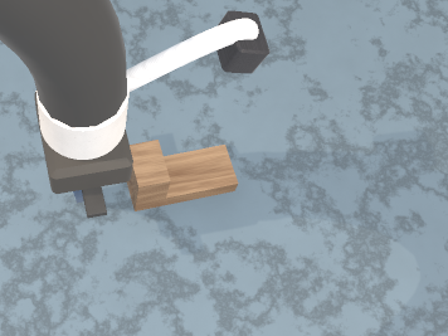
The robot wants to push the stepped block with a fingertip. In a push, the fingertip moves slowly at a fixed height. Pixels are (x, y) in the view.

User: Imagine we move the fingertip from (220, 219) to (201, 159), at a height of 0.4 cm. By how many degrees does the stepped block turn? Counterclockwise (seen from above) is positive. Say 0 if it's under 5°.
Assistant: 43
